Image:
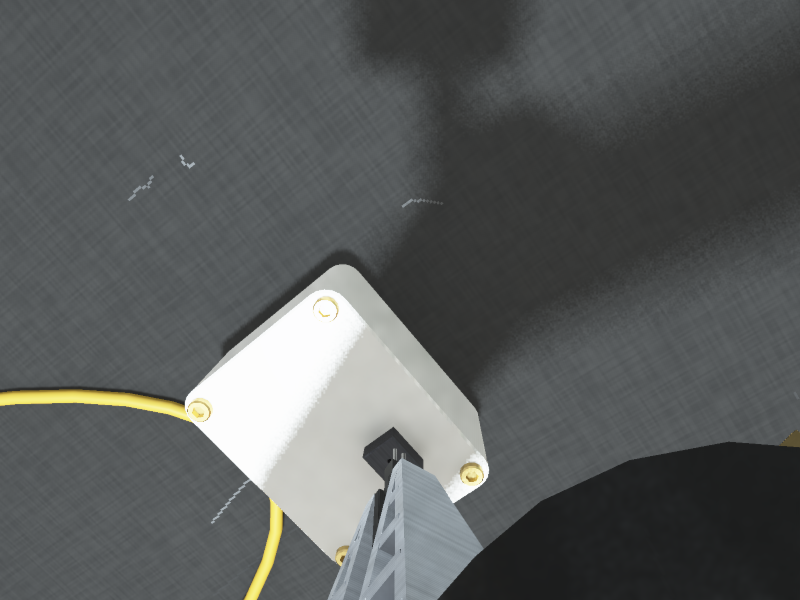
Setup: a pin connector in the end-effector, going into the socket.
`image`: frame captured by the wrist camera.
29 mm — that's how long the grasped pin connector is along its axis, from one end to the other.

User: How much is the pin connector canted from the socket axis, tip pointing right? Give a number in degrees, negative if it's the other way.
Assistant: -3

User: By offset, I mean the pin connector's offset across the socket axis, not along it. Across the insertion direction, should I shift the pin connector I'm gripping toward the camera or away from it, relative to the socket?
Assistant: I should shift it away from the camera.

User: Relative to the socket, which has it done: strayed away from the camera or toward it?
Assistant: toward

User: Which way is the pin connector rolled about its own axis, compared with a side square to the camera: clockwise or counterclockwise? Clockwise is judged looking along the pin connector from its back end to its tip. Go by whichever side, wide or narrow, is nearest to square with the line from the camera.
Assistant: Clockwise

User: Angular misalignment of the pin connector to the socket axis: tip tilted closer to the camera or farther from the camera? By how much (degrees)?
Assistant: Hard to tell from this view: probably between 21° closer and 10° farther. I'd look again from closer, or from another side.

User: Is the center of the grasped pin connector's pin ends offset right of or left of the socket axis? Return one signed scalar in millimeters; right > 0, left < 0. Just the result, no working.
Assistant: 1.4

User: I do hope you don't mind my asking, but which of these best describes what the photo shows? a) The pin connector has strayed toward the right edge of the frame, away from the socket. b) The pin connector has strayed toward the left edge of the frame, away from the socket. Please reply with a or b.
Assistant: a

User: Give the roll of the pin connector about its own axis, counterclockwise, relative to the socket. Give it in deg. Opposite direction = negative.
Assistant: 18

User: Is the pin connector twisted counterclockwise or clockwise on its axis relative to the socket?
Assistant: Counterclockwise
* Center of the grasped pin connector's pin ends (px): (399, 452)
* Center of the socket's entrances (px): (392, 464)
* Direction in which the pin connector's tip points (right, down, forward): [-0.01, -0.34, 0.94]
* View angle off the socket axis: 34°
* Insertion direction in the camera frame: [0.04, -0.29, 0.96]
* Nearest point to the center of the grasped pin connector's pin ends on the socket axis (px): (390, 488)
